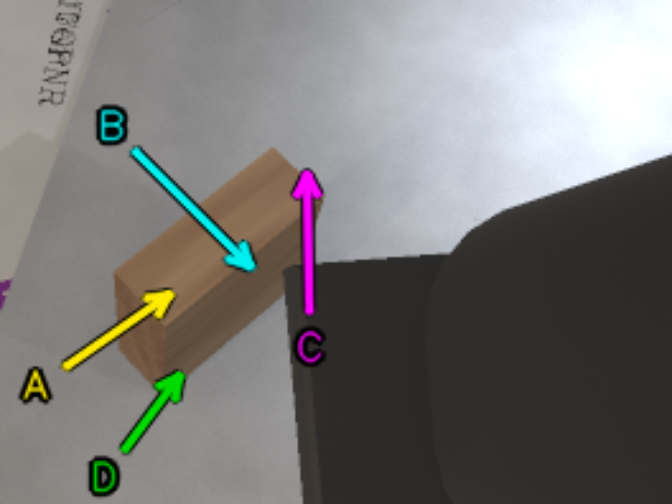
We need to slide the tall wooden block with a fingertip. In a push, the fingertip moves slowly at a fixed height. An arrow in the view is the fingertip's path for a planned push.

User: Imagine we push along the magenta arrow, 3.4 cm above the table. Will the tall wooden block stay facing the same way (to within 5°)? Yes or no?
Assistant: No
